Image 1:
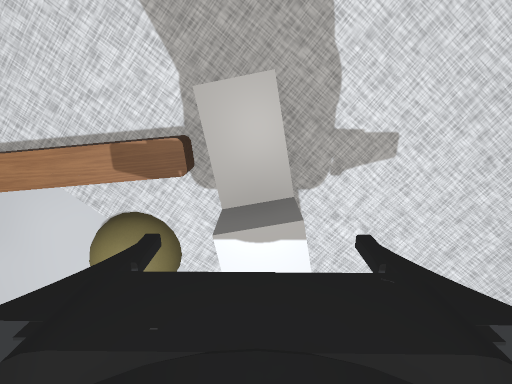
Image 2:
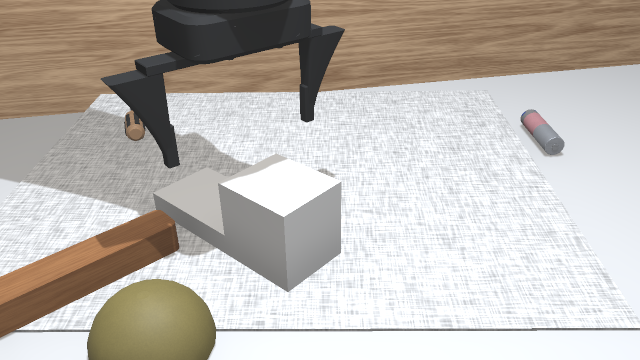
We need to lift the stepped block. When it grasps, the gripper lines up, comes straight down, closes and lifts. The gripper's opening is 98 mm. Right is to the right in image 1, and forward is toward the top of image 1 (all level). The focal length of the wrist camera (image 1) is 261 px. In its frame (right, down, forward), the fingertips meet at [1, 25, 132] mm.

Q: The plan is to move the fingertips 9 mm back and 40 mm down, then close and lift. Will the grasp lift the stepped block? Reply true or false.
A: true

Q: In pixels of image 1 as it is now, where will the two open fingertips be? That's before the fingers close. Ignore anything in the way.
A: [184, 224] and [331, 225]
